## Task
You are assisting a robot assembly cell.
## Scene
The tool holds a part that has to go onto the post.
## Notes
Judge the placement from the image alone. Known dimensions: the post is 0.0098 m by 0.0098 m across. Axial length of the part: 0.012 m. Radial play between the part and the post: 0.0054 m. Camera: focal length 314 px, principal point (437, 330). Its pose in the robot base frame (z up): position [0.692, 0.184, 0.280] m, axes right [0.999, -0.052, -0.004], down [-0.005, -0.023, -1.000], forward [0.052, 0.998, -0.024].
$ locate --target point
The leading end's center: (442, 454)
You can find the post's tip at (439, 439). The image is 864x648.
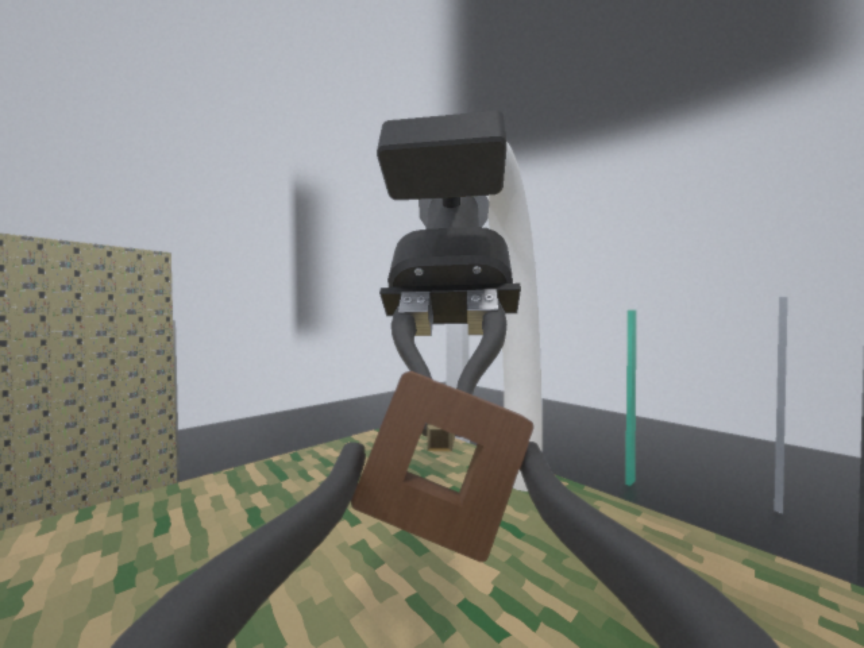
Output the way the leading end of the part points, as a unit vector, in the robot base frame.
[0.06, 0.99, -0.12]

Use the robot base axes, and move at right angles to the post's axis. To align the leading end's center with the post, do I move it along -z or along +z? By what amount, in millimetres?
3.8 mm +z

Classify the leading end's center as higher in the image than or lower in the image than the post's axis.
lower

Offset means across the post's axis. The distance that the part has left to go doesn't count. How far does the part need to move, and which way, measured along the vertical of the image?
3.8 mm toward the top

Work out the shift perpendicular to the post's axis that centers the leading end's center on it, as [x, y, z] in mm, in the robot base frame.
[-1.9, 0.8, 3.8]

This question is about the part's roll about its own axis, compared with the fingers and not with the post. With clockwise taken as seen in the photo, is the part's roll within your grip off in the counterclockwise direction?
No

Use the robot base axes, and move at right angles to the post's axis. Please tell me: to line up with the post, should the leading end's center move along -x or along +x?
-x

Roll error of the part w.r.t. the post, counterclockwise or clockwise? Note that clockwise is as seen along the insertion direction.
clockwise

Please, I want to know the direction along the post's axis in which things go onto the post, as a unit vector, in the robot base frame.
[0.16, 0.98, -0.13]

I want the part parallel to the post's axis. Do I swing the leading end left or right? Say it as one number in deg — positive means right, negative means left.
6

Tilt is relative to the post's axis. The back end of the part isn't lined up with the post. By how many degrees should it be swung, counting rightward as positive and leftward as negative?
-6°

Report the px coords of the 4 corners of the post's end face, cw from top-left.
(429, 429), (448, 429), (448, 449), (429, 448)

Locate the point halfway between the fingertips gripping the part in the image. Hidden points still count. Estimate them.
(440, 452)

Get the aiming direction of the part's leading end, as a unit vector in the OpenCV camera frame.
[0.01, 0.10, 1.00]

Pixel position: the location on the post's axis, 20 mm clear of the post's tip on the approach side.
(433, 454)

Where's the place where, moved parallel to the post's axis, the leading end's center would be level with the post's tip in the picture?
(444, 449)
